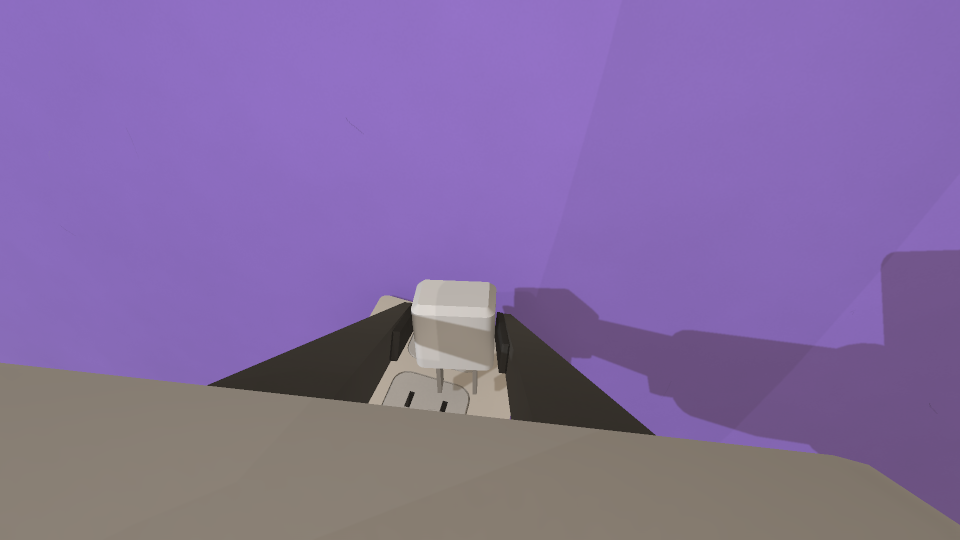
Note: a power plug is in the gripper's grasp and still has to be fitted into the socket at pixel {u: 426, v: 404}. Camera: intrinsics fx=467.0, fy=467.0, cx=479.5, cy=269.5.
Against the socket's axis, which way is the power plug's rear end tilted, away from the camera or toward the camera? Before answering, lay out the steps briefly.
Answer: Leading end at (457, 387)
30 mm back along its center line: (455, 328)
If it were straight, that would be at (471, 333)
The difference has a component of 3.0 px away from the camera
At about 2.26 px/mm, that's 3.0 / 2.26 = 1.3 mm
Its rear end leans asin(1.3 / 30) = 2° that way, so its leading end points toward the camera
Answer: Away
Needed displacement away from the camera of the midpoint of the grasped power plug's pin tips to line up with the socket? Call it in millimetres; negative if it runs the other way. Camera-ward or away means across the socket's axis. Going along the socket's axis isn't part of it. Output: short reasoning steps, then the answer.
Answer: Leading end at (457, 387), socket at (426, 404)
Gap along the axis ≈ 4.4 mm
Pushed straight in, it lands at (456, 394)
Its miss has a component of 15.5 px away from the camera
Scale that way ≈ 2.33 px/mm
Offset = 15.5 / 2.33 = 6.7 mm
Answer: -6.7
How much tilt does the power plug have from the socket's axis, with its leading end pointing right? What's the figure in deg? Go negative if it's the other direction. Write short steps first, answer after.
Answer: Leading end at (457, 387)
30 mm back along its center line: (455, 328)
If it were straight, that would be at (471, 333)
The difference has a component of 15.9 px left
At about 3.04 px/mm, that's 15.9 / 3.04 = 5.2 mm
Its rear end leans asin(5.2 / 30) = 10° that way, so its leading end points right
Answer: 10
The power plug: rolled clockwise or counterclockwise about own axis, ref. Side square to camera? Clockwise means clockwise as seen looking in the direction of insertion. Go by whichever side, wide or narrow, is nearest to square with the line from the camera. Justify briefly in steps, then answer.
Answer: Across its leading end, its midline runs from (438, 386) to (477, 388)
Square to the camera, that would run from (438, 388) to (477, 386)
So it's rolled about 7° clockwise
Answer: Clockwise
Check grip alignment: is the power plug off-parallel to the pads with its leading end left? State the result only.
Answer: No
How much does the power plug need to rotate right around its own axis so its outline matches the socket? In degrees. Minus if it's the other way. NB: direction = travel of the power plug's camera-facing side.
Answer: -9
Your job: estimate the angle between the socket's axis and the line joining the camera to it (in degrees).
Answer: 33°
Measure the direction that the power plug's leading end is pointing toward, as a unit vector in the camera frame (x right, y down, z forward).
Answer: [-0.01, 0.80, 0.60]
